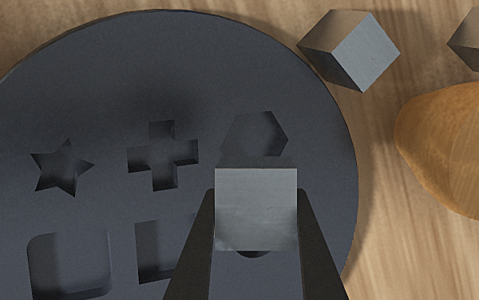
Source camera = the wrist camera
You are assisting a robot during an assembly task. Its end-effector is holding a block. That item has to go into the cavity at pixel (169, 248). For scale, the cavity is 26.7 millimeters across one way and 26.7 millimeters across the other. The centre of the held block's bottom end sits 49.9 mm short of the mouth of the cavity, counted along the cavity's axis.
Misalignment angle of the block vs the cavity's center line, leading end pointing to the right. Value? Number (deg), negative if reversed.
20.8
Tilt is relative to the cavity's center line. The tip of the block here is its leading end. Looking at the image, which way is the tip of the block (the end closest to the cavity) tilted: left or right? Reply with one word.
right
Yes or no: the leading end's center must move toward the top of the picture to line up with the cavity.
No
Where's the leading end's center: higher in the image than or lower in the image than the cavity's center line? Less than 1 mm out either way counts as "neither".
Higher
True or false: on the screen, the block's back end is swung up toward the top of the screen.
True
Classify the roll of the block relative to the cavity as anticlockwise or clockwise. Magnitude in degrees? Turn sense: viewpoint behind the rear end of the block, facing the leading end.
Clockwise, 3.5 deg
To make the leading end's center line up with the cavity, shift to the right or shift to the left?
Left
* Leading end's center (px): (255, 190)
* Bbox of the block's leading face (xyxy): [221, 156, 290, 225]
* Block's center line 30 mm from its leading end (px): (255, 208)
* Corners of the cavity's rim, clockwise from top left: (134, 223), (199, 212), (202, 271), (138, 284)
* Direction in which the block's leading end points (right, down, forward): [0.00, -0.03, 1.00]
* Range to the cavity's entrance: 24.5 cm
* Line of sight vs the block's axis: 9.3 deg
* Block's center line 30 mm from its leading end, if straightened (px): (294, 225)
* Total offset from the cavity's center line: 43 mm
